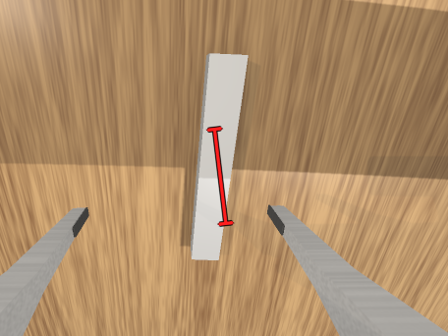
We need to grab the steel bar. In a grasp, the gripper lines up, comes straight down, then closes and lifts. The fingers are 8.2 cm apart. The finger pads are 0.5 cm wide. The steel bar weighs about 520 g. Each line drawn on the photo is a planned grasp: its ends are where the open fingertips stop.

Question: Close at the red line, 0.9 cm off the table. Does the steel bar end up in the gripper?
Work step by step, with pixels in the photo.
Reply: Open fingertips: (214, 129) and (225, 223)
Way in: a finger hits the steel bar at (213, 131).
Answer: No.
